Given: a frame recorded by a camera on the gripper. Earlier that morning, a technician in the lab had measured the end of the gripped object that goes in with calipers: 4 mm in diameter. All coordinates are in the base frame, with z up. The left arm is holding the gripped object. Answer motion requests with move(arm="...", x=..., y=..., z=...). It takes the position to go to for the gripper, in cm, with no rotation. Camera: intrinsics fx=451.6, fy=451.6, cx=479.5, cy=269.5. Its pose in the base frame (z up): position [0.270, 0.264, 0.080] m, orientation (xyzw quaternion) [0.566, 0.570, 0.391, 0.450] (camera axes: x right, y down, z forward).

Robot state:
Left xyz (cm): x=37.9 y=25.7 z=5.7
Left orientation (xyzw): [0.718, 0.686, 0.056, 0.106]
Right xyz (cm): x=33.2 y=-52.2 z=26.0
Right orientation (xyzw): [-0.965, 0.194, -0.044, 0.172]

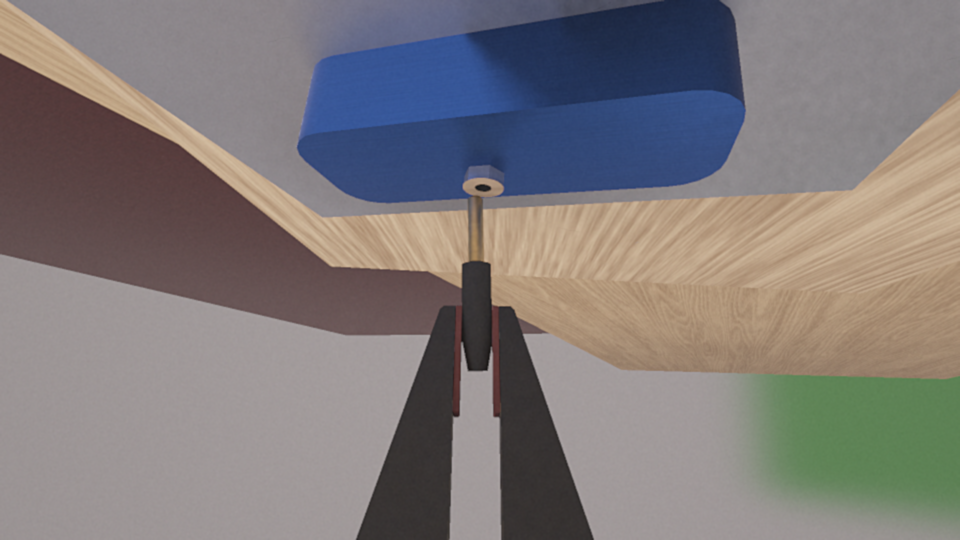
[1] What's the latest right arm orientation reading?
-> [-0.965, 0.194, -0.044, 0.172]
